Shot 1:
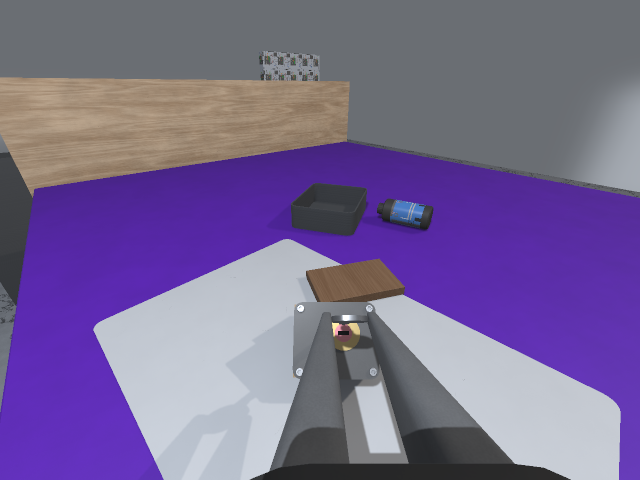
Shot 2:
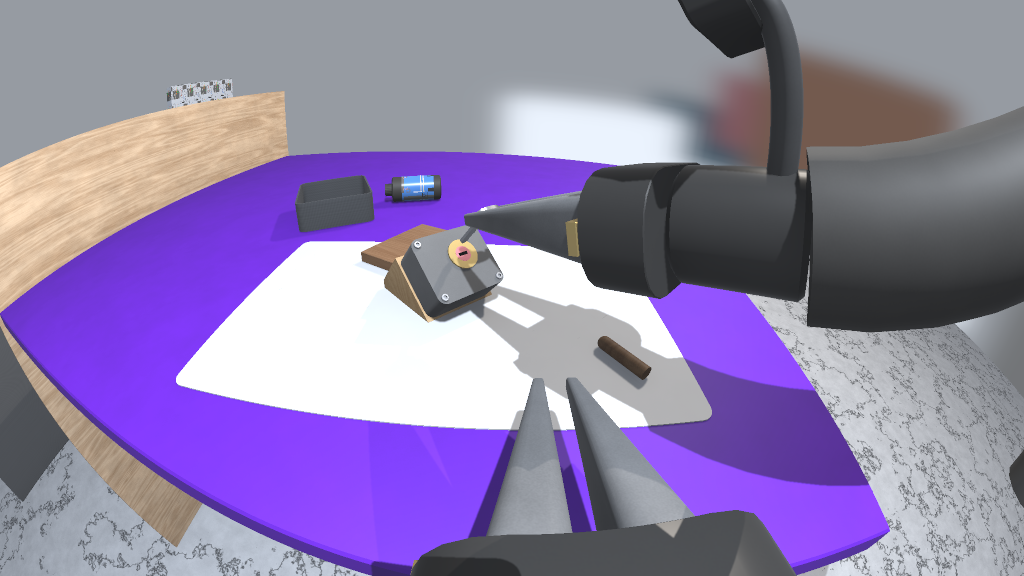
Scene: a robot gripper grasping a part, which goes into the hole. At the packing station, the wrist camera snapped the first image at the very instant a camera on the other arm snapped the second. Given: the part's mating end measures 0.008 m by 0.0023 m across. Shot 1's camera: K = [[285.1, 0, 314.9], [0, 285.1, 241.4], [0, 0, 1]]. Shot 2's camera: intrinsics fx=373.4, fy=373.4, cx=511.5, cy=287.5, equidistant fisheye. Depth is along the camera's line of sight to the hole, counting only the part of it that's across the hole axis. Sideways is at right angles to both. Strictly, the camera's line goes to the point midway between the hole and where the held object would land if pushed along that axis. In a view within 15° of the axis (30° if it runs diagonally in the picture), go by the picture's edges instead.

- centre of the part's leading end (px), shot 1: (343, 323)
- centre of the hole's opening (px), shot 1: (343, 332)
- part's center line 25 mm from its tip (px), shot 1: (346, 320)
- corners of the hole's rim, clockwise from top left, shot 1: (338, 330), (348, 330), (348, 334), (338, 334)
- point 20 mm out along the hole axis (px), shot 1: (345, 331)
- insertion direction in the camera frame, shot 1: [0.00, 0.33, 0.94]
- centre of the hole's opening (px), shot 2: (463, 253)
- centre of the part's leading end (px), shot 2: (462, 241)
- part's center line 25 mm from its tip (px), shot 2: (476, 225)
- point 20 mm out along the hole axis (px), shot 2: (473, 241)
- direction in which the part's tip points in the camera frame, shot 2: [-0.51, 0.40, 0.76]
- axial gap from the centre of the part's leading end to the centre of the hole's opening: 7.8 mm
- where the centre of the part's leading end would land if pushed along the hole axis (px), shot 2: (458, 246)
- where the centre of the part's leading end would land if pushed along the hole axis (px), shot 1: (342, 323)
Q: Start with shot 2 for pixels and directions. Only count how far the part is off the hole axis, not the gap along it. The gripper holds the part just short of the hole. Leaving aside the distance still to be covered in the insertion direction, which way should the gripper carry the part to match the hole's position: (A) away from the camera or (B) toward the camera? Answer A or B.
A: B
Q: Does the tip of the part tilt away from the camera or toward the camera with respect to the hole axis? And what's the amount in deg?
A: 0 degrees
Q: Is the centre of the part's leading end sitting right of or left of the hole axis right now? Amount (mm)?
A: left, 6.5 mm
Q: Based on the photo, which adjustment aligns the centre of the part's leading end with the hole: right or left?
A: right
